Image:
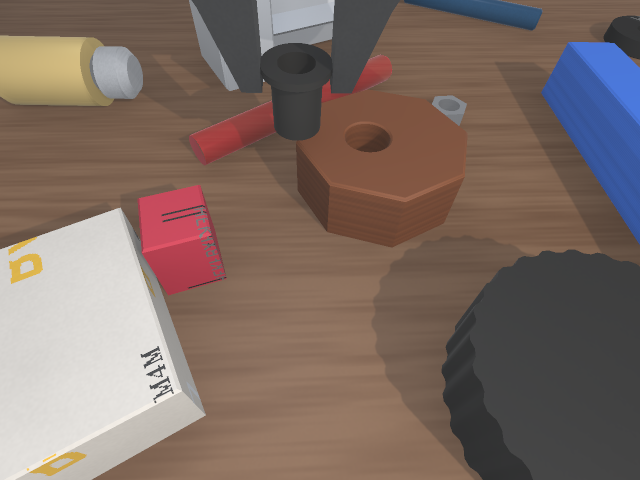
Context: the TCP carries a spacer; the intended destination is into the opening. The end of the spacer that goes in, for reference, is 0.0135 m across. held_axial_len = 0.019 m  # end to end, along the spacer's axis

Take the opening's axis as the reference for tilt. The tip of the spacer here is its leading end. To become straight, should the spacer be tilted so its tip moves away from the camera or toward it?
It should be tilted so its tip moves toward the camera.
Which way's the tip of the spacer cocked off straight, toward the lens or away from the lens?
Away
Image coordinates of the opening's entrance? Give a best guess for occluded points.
(367, 136)
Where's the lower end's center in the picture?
(297, 124)
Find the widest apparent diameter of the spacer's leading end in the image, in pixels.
46 px
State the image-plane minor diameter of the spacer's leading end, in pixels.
31 px
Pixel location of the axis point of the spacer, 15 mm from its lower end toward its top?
(296, 78)
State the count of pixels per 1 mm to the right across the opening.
3.3
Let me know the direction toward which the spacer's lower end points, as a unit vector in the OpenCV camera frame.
[-0.04, 0.56, 0.83]
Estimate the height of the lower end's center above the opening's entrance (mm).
3.5 mm
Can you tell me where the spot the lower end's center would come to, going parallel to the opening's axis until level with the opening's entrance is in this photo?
(297, 134)
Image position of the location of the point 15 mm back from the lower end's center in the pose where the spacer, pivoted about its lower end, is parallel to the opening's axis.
(295, 75)
